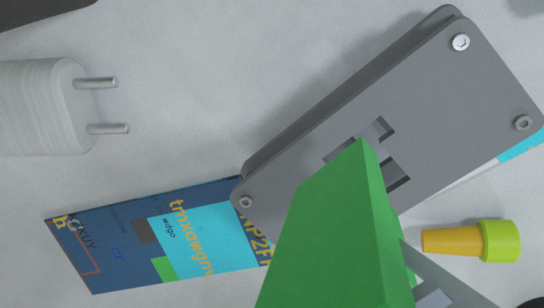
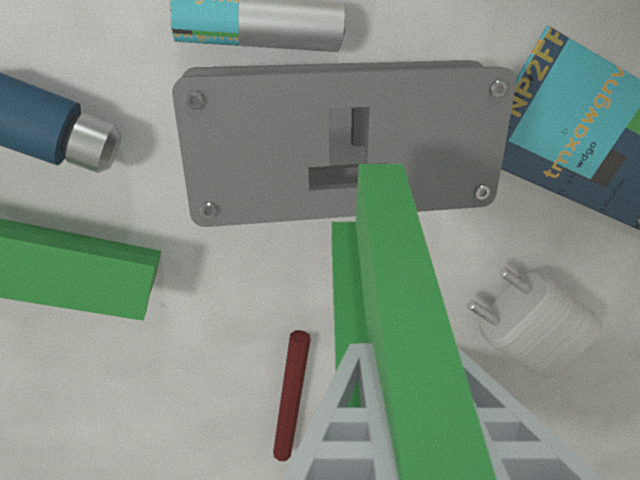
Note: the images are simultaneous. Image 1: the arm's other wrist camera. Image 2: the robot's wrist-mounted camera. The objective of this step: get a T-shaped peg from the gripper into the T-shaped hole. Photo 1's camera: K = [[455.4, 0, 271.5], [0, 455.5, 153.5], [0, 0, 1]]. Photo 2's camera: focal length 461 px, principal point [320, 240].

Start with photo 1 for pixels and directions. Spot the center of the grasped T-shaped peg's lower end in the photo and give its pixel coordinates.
[355, 193]
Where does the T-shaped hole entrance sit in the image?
[373, 163]
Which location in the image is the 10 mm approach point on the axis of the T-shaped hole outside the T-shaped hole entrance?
[375, 179]
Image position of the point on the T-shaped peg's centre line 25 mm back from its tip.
[357, 230]
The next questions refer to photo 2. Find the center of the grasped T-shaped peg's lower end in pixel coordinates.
[377, 204]
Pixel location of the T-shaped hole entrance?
[348, 149]
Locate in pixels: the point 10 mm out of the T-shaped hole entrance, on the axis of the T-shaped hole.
[356, 159]
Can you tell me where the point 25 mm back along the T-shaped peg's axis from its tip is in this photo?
[389, 271]
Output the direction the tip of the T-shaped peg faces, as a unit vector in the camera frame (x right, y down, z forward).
[0.00, -0.61, 0.79]
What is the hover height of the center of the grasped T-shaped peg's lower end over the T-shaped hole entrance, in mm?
24.7
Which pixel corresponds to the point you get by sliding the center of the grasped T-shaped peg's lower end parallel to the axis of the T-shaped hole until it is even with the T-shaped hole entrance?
[355, 172]
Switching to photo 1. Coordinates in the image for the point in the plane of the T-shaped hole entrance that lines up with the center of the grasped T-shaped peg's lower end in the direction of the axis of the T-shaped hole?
[354, 151]
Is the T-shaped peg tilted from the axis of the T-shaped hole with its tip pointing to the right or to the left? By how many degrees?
1 deg left
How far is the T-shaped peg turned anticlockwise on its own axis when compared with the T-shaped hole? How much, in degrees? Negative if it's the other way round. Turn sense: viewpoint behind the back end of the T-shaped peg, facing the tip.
0
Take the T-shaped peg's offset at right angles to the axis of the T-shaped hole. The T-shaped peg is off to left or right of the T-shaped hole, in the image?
Left
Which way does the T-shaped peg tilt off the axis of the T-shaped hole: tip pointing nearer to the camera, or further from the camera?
further
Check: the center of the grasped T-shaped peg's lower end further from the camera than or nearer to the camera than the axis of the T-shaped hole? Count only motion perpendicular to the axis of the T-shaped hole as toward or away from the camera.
nearer
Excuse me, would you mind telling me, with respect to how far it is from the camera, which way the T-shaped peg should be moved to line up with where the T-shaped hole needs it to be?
Farther from the camera
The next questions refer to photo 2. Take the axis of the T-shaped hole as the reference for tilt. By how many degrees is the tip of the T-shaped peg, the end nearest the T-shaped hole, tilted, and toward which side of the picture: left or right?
9° to the right
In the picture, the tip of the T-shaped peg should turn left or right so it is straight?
left
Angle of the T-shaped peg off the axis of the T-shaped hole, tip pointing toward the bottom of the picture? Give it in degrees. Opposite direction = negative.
-11
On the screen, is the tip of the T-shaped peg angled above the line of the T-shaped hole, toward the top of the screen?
Yes
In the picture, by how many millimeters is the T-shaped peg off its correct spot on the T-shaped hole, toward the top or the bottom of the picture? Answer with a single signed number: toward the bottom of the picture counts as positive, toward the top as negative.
+7.2 mm
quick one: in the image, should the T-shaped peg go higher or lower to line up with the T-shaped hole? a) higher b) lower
a
